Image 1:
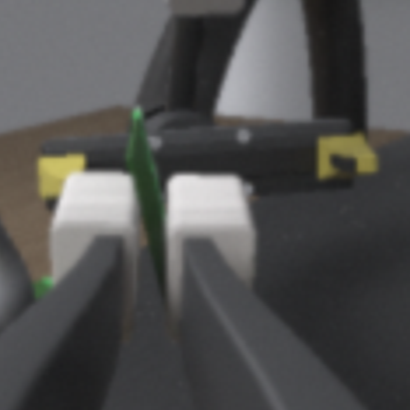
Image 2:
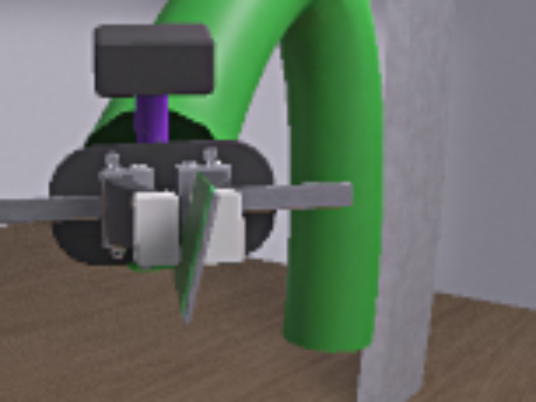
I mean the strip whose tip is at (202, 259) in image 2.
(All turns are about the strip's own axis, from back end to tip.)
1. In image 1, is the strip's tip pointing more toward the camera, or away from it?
Away
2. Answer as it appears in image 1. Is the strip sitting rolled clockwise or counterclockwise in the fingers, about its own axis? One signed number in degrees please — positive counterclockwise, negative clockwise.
15
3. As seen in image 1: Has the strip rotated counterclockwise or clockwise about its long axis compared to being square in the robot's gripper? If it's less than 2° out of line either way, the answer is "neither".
Counterclockwise
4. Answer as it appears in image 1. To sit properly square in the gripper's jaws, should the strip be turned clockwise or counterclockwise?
Clockwise
